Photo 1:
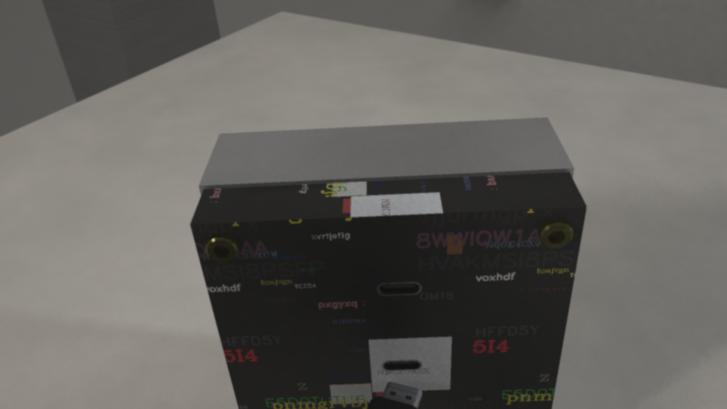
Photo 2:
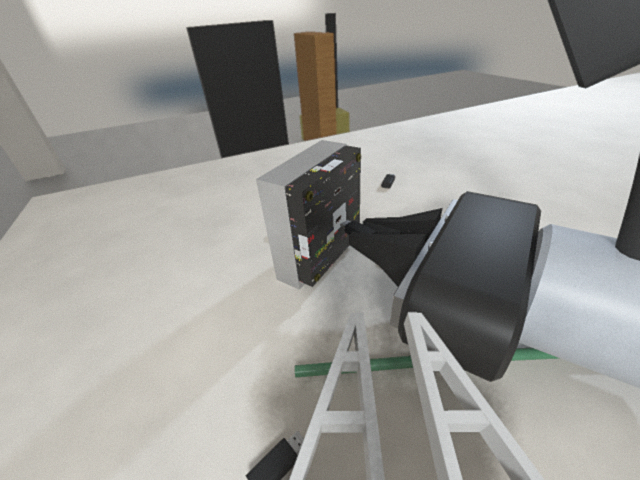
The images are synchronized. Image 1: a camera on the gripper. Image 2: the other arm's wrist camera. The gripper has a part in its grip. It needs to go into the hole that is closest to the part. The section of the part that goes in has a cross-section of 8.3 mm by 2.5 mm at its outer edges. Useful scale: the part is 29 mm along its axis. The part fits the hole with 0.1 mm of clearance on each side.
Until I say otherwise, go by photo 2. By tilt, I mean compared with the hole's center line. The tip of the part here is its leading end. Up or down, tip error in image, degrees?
Up 9°
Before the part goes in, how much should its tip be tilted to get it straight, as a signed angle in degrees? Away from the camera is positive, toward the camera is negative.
-17°
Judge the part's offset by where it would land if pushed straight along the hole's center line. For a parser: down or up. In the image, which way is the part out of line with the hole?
down
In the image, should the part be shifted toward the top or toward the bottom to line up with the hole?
Toward the top
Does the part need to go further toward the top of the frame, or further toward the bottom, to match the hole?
Further toward the top
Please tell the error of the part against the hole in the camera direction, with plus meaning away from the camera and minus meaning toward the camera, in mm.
+1.9 mm
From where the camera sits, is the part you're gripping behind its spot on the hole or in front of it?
Behind
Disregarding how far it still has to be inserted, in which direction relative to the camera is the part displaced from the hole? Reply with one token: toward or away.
away
